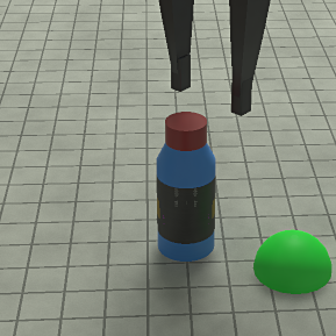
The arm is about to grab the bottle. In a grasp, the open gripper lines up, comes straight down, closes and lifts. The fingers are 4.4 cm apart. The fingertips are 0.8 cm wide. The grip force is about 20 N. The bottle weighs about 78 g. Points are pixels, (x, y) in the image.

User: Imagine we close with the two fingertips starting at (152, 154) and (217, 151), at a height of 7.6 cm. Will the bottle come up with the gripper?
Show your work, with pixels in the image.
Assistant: Way in: clear.
The fingers overlap it by 2.4 cm from their tips.
Width at the pads: 3.3 cm
Once gripped, the pads press on it about 25° from head-on.
Weight: about 78 g
Center of mass: (186, 191), 0.0 cm horizontally from the middle of where it's gripped
The pads can hold that.
Answer: Yes.
